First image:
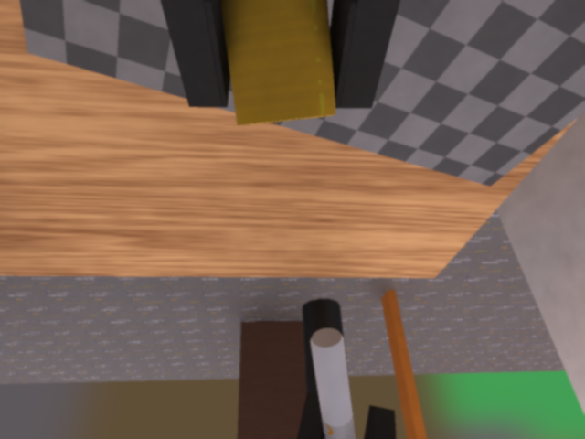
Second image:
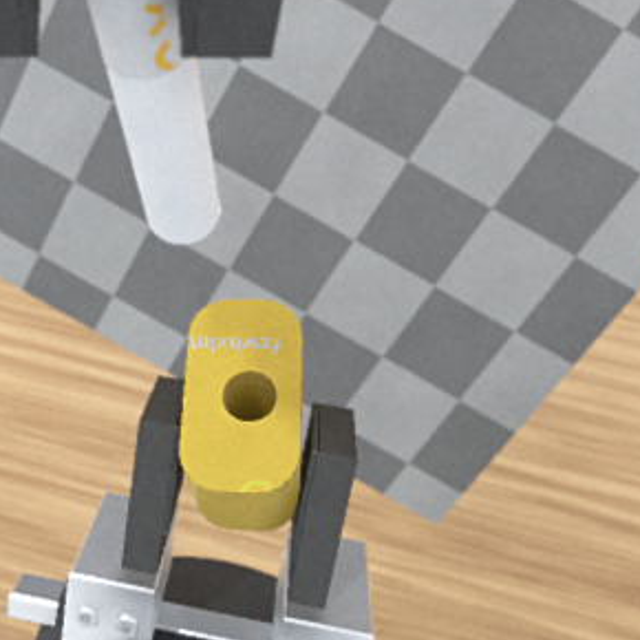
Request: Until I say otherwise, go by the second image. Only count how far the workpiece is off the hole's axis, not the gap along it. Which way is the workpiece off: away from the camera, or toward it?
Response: away
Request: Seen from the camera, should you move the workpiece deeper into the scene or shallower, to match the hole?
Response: Shallower
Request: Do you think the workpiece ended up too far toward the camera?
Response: No
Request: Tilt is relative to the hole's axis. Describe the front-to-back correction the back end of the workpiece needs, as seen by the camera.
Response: Leaning toward the camera
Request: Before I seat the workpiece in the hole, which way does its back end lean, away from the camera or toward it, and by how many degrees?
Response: Away from the camera, by 6.0 degrees.
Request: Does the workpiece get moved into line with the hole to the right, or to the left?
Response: right
